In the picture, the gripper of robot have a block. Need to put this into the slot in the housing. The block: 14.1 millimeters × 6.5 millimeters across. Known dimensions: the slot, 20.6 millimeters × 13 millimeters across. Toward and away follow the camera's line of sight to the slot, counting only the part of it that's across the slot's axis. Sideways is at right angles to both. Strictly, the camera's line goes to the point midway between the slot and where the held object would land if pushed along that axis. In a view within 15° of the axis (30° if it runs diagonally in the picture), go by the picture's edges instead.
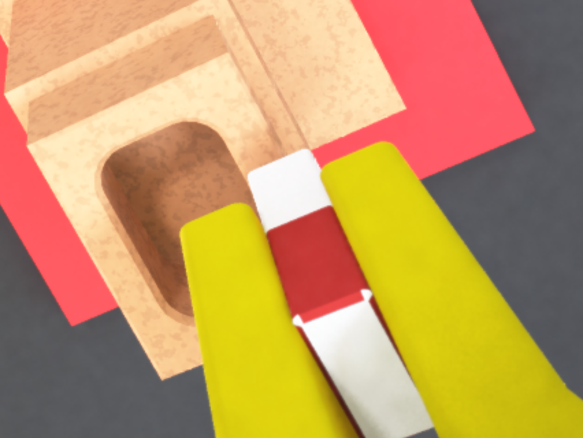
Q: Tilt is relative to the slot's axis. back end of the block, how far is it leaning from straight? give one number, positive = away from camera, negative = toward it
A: +3°
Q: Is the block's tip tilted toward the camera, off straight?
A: Yes.
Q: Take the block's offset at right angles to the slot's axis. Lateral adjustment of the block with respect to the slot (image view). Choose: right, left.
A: Left
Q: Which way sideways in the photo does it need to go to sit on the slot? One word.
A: left
